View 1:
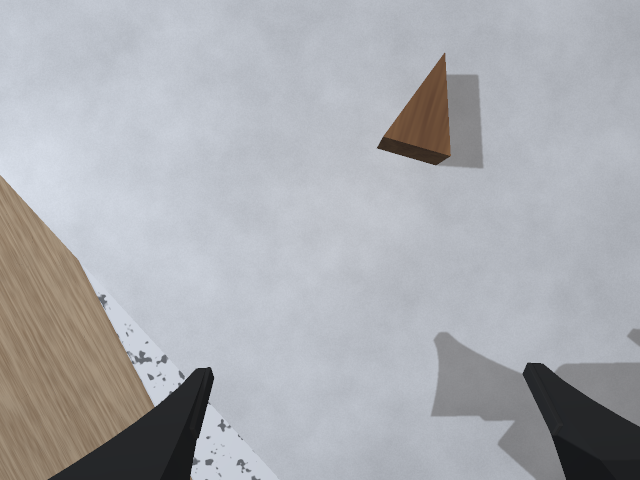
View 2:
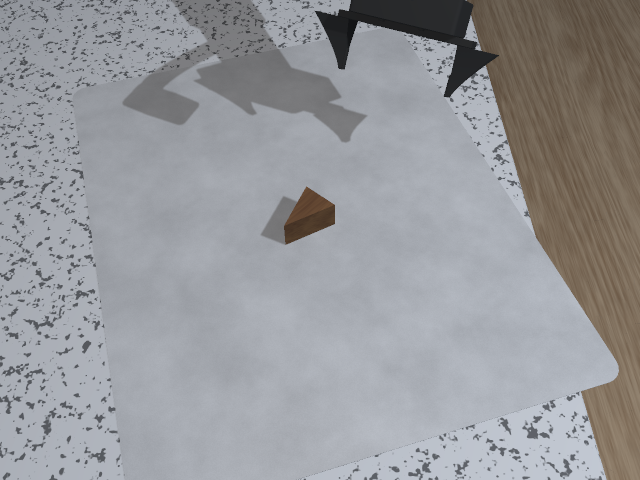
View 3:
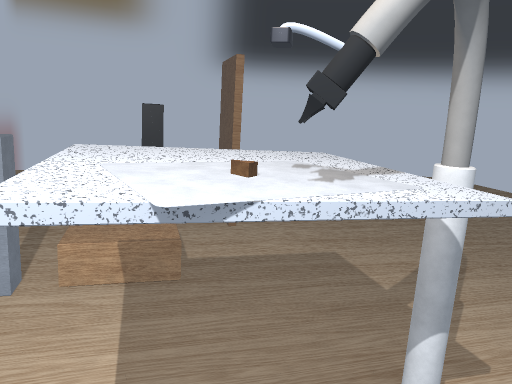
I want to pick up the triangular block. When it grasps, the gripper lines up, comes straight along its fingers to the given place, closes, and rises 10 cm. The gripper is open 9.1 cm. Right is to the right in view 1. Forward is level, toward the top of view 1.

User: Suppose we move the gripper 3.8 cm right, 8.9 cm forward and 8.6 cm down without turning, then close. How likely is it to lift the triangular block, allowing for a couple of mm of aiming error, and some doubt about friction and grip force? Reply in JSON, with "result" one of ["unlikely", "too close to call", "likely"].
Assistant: {"result": "likely"}

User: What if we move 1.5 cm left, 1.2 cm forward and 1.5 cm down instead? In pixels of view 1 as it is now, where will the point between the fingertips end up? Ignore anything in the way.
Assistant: [316, 319]

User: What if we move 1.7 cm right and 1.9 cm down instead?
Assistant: [413, 350]

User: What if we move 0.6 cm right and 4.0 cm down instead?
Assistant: [372, 334]

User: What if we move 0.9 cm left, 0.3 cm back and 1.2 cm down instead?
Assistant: [334, 364]
